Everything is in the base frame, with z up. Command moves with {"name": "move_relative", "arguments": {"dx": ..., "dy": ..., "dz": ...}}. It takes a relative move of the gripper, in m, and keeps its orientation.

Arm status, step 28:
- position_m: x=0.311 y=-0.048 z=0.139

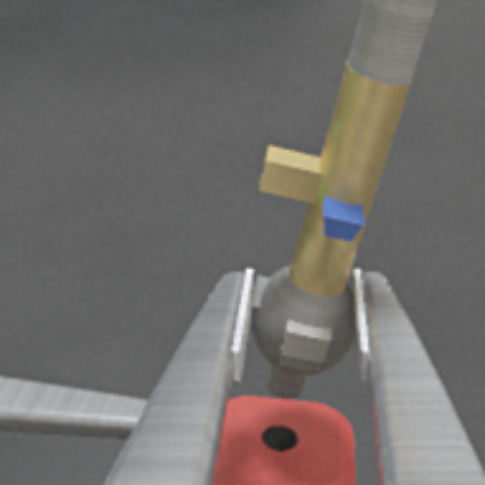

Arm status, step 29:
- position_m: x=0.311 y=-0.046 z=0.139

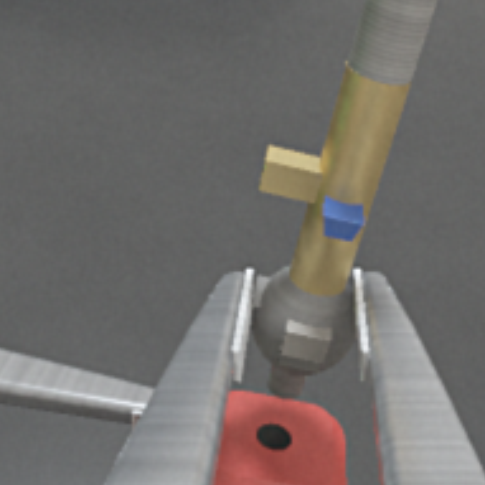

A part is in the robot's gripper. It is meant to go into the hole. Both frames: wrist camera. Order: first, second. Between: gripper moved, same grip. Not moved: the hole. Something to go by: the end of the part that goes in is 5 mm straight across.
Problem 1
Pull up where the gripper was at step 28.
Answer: x=0.311 y=-0.048 z=0.139
